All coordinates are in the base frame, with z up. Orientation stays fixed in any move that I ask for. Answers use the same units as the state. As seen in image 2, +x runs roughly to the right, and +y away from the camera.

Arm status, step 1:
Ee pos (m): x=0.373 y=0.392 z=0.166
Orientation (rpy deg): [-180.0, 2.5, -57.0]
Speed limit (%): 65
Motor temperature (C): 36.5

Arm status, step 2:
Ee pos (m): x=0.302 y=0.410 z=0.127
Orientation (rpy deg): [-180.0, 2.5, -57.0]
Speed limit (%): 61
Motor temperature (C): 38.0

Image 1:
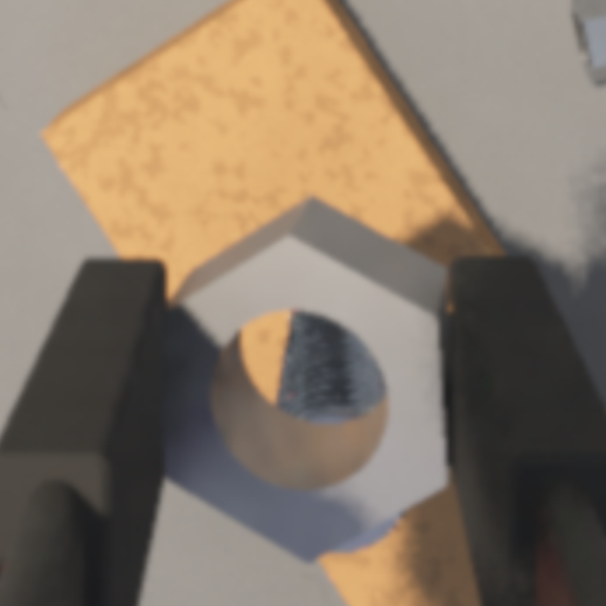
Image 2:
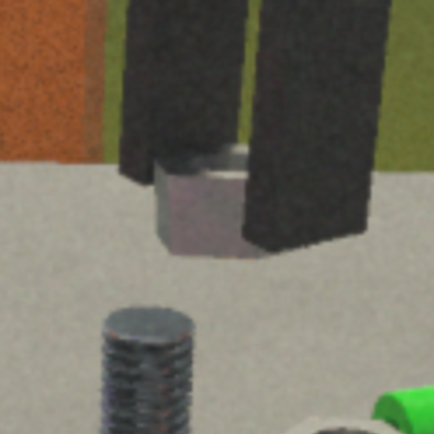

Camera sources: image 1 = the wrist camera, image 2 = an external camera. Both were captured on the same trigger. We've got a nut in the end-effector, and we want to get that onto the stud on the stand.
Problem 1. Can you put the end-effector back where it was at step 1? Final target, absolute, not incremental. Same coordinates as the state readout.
x=0.373 y=0.392 z=0.166

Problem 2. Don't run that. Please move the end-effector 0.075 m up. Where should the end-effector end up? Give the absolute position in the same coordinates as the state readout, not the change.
x=0.302 y=0.410 z=0.202
